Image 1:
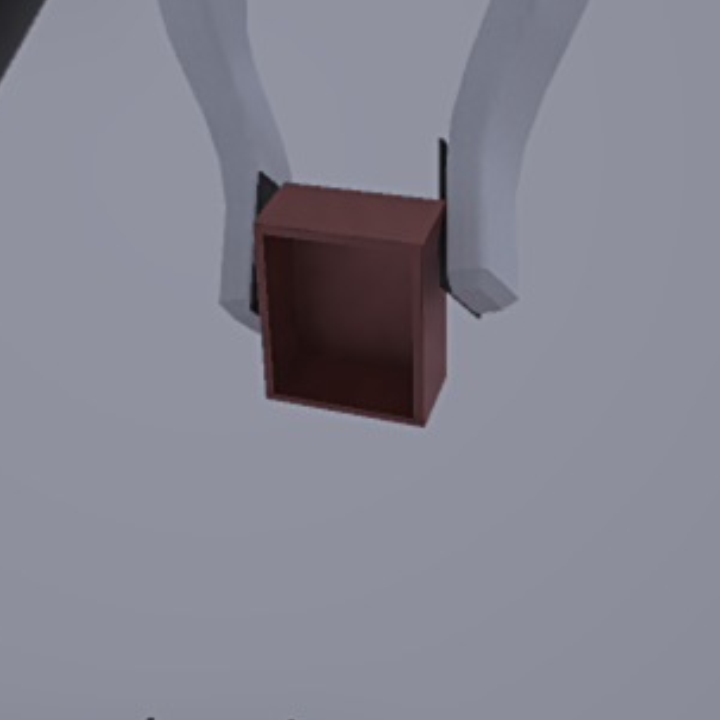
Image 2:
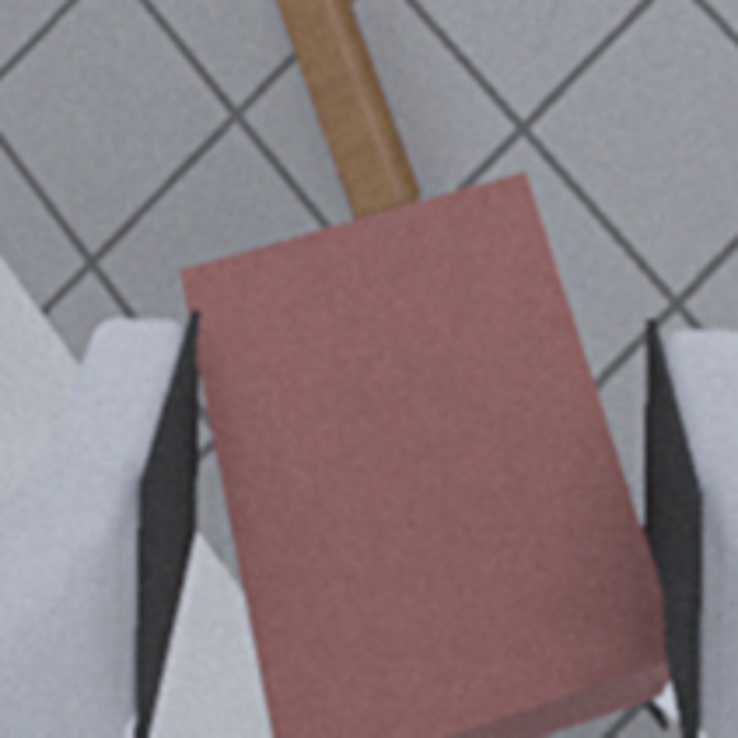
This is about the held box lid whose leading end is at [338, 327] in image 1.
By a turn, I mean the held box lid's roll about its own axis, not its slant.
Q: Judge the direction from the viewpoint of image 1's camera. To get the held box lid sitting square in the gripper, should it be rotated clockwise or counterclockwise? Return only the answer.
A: Counterclockwise

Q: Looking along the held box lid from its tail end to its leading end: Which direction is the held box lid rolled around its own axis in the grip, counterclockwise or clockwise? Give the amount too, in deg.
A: 17.0° counterclockwise

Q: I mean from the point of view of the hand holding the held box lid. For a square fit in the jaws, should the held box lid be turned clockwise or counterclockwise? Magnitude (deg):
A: 17.0° clockwise

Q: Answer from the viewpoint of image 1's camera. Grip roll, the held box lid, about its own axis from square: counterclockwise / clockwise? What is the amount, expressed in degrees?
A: 17.0° clockwise

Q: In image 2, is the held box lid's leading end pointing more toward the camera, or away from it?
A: Away
